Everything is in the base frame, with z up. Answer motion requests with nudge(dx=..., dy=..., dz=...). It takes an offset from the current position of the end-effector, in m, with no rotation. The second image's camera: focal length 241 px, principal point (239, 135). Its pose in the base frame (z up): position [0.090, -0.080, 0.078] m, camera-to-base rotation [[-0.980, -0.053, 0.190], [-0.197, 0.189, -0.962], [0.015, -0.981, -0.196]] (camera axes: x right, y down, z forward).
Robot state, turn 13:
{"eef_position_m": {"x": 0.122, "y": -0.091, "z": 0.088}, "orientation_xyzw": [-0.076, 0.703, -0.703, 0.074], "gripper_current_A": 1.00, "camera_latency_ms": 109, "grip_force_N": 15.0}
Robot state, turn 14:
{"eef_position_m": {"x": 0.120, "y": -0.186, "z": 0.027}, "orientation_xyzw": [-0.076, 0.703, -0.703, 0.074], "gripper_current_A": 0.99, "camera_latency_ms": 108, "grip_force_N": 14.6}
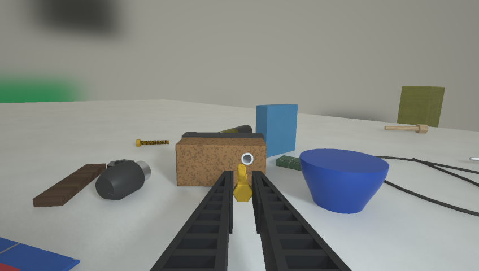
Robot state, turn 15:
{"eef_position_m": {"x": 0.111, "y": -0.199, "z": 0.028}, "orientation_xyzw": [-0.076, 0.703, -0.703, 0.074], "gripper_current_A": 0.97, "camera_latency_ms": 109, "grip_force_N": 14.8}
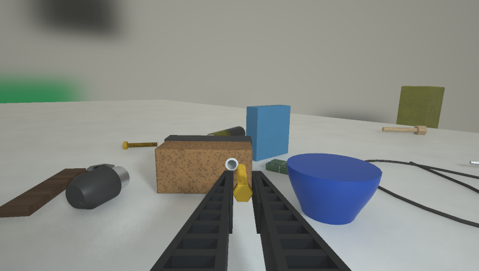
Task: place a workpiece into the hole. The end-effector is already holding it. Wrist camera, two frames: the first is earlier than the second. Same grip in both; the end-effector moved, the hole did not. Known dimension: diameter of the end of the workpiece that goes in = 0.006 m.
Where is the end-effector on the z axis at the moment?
0.028

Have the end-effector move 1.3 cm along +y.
nudge(dx=0.000, dy=0.013, dz=0.000)
